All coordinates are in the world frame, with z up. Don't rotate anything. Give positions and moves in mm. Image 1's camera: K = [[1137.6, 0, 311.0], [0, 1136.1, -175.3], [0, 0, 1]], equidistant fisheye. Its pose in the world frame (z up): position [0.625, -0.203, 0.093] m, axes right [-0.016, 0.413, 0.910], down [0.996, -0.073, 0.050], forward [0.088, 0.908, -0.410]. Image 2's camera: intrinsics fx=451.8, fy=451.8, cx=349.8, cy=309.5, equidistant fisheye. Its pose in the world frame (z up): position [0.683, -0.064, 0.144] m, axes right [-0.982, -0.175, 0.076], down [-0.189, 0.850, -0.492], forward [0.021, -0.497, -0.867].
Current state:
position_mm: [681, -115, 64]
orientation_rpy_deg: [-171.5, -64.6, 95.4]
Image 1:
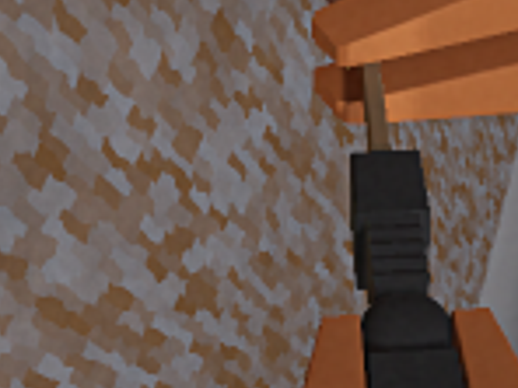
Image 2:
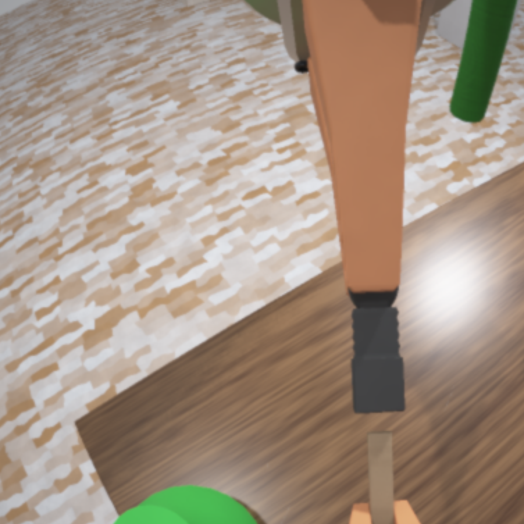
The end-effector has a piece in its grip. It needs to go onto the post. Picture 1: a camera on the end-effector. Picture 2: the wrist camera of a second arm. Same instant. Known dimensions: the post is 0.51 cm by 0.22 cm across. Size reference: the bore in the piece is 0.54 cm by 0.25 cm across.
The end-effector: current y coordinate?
-115
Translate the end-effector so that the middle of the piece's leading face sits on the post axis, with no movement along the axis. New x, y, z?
[681, -115, 64]
